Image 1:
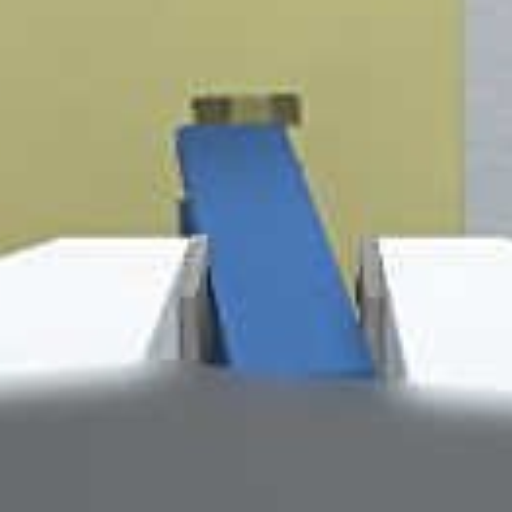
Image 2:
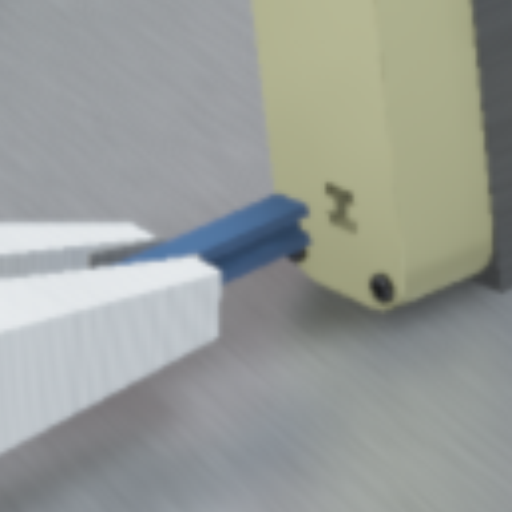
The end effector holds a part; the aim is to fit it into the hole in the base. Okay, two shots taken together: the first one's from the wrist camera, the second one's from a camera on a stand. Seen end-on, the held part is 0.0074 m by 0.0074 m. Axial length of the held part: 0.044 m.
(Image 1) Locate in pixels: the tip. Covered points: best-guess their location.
[230, 175]
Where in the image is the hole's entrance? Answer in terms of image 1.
[247, 146]
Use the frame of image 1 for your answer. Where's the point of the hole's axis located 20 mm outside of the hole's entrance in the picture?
[241, 249]
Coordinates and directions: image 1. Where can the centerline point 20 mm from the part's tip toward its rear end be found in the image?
[259, 276]
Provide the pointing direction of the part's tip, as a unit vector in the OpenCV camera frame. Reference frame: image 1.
[-0.12, -0.32, 0.94]
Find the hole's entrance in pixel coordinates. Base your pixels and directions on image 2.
[341, 208]
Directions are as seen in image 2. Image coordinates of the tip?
[294, 218]
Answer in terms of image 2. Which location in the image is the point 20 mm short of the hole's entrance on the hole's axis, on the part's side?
[244, 248]
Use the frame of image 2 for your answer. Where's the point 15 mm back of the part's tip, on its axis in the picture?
[227, 248]
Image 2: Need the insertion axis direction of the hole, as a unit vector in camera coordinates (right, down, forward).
[0.83, -0.32, 0.46]
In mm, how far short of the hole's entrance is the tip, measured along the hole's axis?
8.9 mm
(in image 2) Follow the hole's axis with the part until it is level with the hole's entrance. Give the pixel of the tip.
[337, 201]
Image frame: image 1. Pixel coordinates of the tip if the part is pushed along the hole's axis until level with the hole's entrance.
[234, 133]
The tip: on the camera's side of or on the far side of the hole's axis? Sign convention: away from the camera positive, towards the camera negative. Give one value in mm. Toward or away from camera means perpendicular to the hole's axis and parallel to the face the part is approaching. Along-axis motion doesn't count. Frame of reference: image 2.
0.3
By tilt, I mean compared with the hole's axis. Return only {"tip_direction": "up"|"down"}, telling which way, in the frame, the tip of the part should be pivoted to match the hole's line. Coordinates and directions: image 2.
{"tip_direction": "down"}
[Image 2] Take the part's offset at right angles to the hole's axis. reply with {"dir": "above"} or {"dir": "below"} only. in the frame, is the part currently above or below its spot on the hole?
{"dir": "above"}
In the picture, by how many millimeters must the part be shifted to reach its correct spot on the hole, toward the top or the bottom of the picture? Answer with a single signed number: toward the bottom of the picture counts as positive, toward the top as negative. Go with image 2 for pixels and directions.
+1.3 mm
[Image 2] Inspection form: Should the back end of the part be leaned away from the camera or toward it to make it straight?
The back end should be leaned 7° away from the camera.
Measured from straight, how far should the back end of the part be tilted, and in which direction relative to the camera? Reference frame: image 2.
7°, away from the camera
